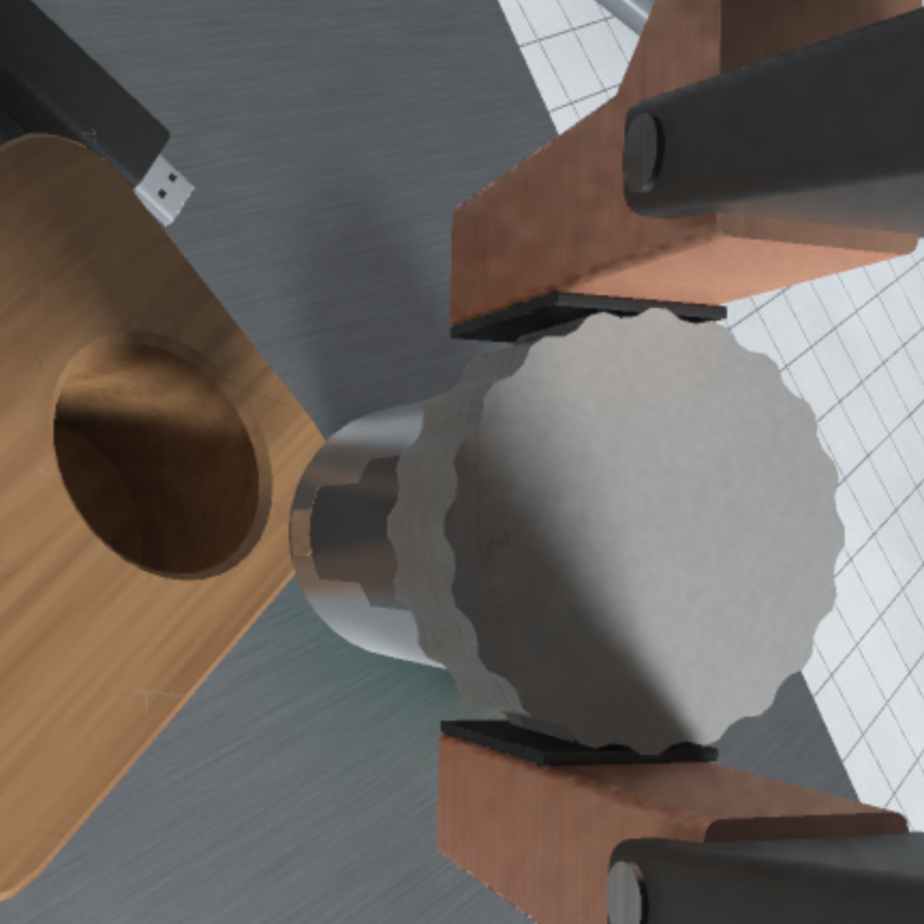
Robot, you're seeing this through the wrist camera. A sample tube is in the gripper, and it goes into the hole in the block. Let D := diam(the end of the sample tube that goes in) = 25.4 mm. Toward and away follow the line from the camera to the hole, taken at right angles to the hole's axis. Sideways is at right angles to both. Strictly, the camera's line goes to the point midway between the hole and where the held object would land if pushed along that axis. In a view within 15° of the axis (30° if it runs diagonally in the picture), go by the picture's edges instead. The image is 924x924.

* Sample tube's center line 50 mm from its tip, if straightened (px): (810, 351)
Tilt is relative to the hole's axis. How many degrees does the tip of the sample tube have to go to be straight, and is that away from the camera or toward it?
30°, toward the camera
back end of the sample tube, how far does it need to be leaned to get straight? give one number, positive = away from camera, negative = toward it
+30°
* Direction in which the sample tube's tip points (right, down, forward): [-0.36, 0.02, 0.93]
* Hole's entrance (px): (167, 453)
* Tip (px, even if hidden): (407, 532)
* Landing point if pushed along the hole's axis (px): (286, 586)
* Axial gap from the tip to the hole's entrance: 20.0 mm
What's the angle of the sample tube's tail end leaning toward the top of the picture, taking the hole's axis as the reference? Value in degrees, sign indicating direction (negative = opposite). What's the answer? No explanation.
-5
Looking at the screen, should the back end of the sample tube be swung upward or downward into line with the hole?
upward
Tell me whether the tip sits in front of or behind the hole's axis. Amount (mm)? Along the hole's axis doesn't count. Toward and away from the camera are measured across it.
Behind, 6.3 mm
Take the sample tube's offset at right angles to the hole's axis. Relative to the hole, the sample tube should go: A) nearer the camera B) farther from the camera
A
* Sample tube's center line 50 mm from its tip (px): (622, 531)
